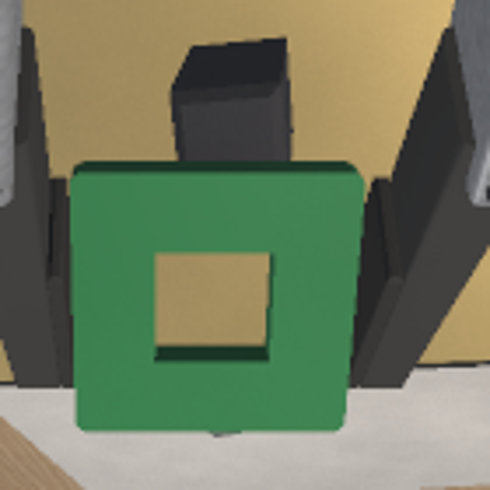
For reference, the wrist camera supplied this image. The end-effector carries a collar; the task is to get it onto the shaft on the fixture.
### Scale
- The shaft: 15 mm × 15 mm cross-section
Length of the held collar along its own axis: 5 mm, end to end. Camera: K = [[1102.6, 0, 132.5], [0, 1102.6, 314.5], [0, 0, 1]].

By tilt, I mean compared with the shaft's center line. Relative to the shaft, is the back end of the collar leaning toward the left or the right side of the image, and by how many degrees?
Toward the right side, 8.1 degrees
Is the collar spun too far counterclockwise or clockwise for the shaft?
Clockwise
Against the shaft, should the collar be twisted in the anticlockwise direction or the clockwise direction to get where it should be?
anticlockwise
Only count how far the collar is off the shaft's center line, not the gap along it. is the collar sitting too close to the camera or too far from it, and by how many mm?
too far from the camera, 19.7 mm
